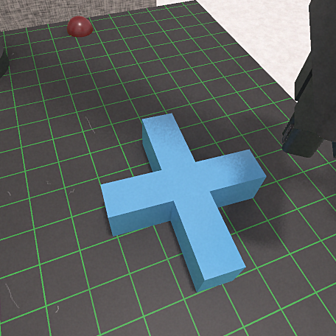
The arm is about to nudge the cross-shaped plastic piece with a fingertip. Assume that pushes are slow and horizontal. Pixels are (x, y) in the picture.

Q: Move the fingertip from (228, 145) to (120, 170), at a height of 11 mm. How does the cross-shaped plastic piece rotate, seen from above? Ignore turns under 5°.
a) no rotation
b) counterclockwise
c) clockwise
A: b
